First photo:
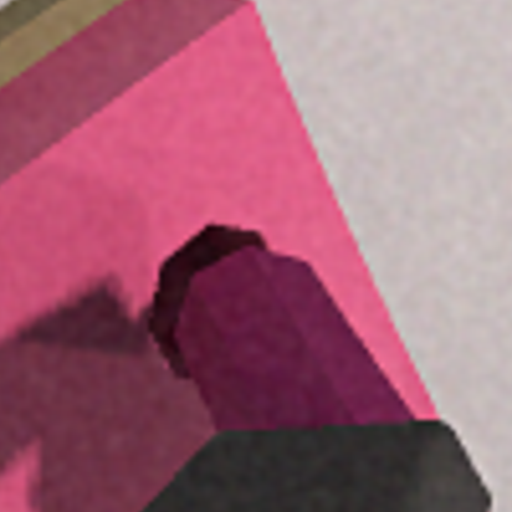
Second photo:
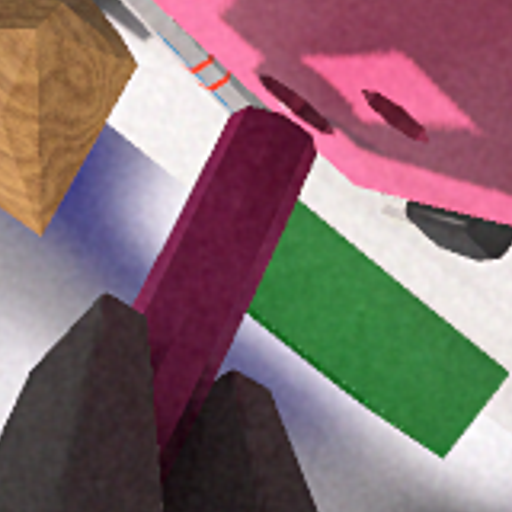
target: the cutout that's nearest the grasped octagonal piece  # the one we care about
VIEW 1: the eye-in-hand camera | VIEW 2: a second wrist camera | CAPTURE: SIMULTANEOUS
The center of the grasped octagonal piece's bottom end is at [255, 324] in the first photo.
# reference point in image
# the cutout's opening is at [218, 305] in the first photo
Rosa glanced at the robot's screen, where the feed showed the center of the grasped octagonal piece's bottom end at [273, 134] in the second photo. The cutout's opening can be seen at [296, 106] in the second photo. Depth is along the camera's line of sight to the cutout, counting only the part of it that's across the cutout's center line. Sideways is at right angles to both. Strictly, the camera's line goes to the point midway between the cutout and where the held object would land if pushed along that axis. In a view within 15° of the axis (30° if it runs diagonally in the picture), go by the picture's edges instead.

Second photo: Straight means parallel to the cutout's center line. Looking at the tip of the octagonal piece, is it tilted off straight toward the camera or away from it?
Away
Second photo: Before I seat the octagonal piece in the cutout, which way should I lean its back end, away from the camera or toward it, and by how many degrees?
Away from the camera, by 18 degrees.
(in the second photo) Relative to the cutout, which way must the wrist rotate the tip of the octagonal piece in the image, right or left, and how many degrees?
Right, 13 degrees
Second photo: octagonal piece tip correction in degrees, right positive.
13
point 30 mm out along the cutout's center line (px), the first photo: [454, 429]
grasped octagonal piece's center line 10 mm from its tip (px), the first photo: [285, 378]
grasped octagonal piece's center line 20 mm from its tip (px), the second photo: [217, 252]
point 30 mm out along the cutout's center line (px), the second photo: [161, 266]
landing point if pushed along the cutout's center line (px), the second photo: [296, 106]
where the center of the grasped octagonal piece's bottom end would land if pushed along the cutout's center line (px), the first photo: [219, 304]
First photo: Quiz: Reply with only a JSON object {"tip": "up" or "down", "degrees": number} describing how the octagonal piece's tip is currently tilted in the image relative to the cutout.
{"tip": "up", "degrees": 15}
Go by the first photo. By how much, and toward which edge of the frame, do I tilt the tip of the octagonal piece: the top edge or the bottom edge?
15° toward the bottom edge
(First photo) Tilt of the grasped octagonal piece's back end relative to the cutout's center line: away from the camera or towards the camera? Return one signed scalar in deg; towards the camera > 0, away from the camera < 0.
+17
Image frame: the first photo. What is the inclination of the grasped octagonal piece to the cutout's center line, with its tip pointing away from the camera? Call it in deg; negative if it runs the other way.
+17
